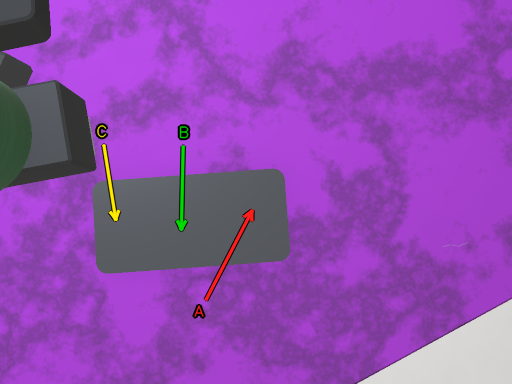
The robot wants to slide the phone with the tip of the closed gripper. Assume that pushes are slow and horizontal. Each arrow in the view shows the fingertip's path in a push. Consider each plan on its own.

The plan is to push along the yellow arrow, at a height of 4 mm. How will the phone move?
It slides, and turns counterclockwise by about 20° (seen from above).

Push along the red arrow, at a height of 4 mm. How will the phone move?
It slides, and turns counterclockwise by about 30° (seen from above).

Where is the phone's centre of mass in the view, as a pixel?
(191, 220)
